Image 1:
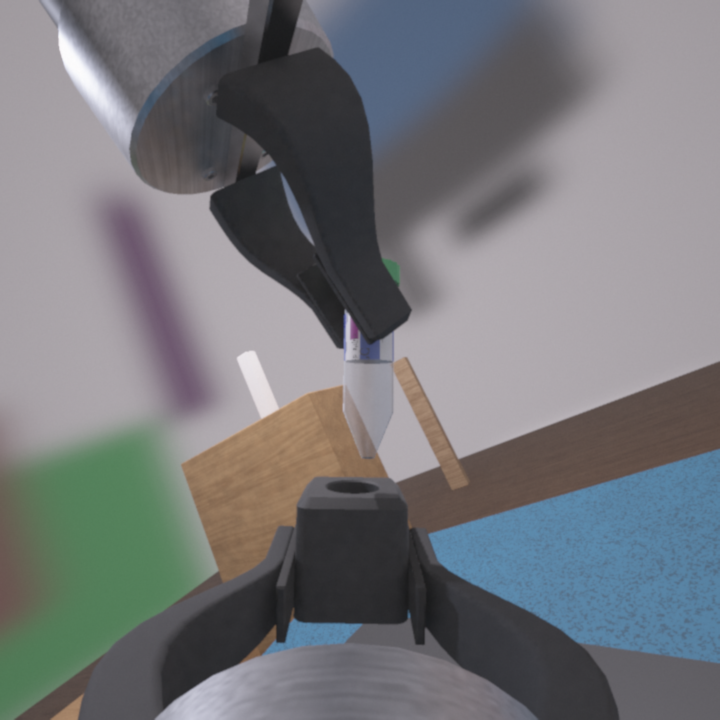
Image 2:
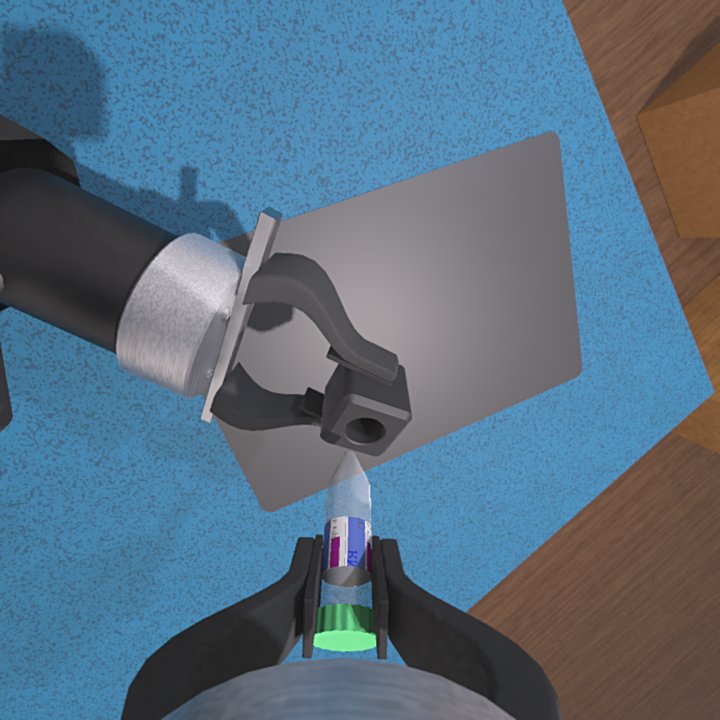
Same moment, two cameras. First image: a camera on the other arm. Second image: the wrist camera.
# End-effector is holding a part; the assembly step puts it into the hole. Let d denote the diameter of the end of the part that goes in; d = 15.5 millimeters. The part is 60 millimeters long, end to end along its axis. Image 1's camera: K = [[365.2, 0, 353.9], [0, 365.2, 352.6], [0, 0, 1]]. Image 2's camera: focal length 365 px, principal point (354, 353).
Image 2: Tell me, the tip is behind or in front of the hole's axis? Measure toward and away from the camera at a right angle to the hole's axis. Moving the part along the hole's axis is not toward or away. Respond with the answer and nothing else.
Behind

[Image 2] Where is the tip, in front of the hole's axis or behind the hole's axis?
Behind
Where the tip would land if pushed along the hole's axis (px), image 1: (367, 490)
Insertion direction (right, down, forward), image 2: [0.01, -0.62, 0.78]
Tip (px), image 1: (367, 457)
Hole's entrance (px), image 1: (353, 486)
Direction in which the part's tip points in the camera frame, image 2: [0.01, -0.62, 0.78]
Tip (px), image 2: (349, 454)
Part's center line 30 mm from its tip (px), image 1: (368, 359)
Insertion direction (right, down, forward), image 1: [-0.01, 0.99, -0.11]
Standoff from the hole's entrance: 10 mm
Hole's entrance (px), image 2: (364, 431)

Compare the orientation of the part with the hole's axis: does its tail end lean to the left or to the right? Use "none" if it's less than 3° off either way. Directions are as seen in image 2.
none
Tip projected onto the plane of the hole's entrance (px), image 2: (349, 434)

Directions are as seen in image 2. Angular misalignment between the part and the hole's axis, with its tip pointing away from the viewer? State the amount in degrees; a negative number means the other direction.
0
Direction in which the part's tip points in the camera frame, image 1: [-0.01, 0.99, -0.11]
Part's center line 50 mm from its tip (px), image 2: (346, 599)
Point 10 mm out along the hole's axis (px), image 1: (353, 453)
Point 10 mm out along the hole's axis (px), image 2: (365, 452)

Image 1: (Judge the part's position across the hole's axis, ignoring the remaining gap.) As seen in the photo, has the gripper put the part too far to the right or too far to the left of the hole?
It has put it too far to the right.
